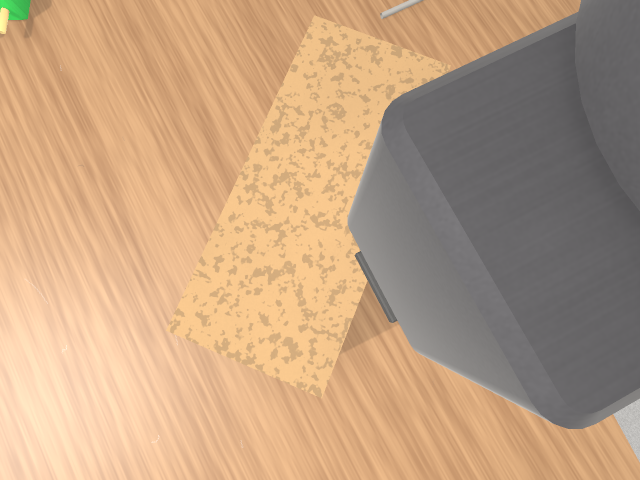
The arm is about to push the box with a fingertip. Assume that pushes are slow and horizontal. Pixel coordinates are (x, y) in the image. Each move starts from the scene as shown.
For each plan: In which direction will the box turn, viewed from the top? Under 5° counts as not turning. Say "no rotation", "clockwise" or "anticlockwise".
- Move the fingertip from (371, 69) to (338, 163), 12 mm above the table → no rotation
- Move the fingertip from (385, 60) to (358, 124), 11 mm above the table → no rotation
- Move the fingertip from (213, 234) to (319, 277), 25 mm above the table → anticlockwise
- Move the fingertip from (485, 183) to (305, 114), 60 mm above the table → anticlockwise
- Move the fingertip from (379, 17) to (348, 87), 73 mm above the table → no rotation
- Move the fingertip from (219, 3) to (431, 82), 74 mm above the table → clockwise
